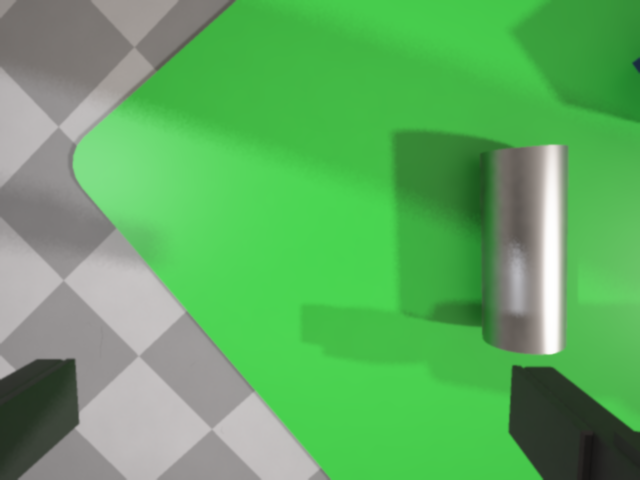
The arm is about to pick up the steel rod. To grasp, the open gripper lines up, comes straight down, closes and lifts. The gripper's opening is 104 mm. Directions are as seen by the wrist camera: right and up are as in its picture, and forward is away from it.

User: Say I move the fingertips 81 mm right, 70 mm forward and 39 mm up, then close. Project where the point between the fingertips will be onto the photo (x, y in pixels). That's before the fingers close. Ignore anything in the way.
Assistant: (498, 236)

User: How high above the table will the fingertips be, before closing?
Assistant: 7 mm

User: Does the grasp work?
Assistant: Yes

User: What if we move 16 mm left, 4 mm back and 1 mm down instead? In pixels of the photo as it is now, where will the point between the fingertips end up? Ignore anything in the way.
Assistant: (219, 405)

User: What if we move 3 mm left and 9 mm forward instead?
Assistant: (280, 382)

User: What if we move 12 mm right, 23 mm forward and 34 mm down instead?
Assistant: (337, 479)

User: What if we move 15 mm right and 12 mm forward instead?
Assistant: (348, 377)
